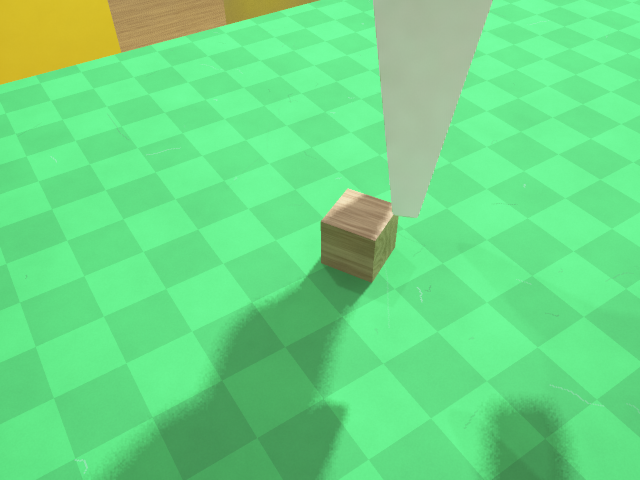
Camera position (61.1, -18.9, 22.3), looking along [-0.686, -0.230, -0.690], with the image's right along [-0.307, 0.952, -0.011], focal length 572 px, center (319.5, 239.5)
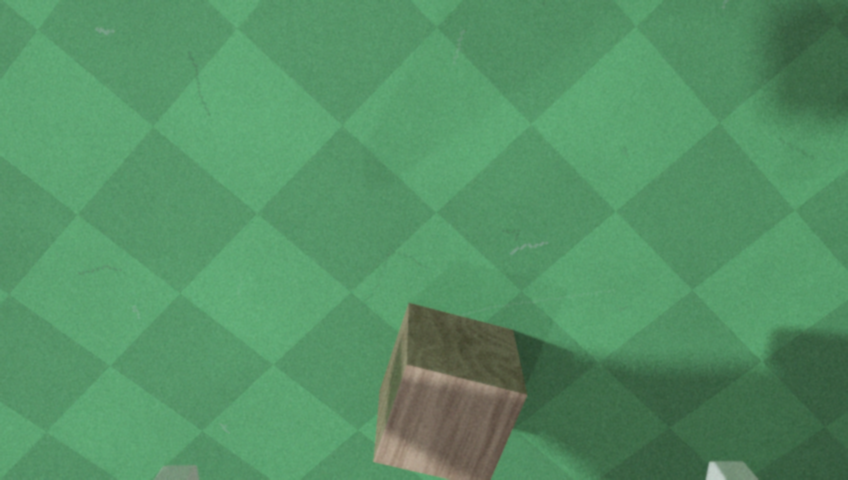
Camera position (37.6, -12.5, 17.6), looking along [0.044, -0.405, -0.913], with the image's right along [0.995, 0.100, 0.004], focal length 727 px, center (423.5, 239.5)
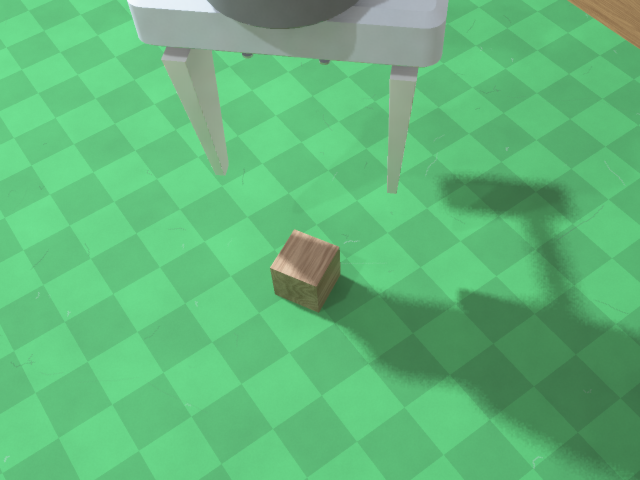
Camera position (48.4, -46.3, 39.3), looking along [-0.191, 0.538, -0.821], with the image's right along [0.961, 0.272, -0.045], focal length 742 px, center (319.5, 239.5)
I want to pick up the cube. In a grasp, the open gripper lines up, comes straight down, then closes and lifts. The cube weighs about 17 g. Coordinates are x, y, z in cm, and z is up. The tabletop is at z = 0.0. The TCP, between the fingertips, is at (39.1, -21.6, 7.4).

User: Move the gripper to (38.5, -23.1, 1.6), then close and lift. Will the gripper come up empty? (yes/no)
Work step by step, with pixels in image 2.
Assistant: Open fingertips: (240, 364) and (589, 362)
Their height above the table: 1.6 cm
Way in: clear.
The fingers overlap it by 1.5 cm from their tips.
Width at the pads: 3.1 cm
Once gripped, the pads press on it head-on.
Weight: about 17 g
Center of mass: (446, 392), 1.0 cm horizontally from the middle of where it's gripped
The pads can hold that.
Answer: no
